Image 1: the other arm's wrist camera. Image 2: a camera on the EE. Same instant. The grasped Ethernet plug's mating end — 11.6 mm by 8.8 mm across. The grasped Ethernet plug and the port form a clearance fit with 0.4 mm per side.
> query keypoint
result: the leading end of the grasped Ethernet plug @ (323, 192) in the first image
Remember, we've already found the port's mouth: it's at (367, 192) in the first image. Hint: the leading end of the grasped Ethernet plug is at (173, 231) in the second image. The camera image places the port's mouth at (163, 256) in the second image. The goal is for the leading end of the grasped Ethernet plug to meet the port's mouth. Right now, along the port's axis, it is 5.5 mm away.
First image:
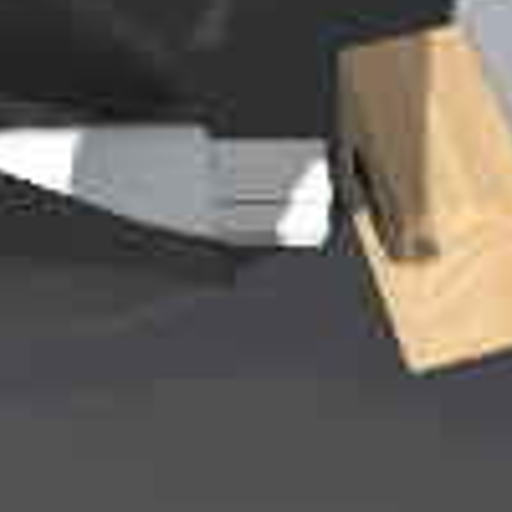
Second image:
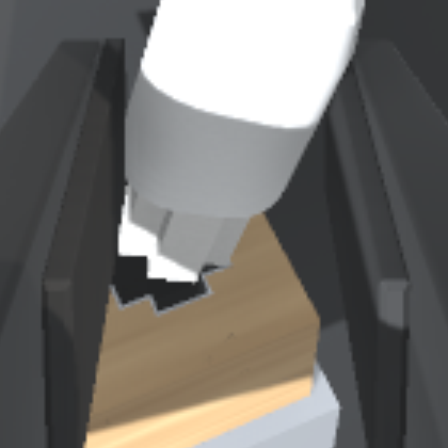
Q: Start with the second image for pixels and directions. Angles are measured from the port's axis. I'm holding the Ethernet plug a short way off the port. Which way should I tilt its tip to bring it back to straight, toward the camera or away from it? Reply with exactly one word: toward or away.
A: toward
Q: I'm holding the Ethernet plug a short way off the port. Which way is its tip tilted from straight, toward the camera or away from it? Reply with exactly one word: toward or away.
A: away
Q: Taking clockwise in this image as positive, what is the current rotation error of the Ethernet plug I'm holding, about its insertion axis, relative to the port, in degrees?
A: +24°
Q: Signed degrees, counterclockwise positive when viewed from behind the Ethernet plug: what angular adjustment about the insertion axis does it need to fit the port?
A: +24
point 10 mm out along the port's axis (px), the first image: (291, 210)
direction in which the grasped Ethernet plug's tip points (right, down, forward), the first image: [0.98, 0.02, 0.19]
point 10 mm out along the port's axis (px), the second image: (161, 203)
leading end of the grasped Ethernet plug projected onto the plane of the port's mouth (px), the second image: (173, 259)
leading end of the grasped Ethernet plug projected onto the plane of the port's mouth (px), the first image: (364, 182)
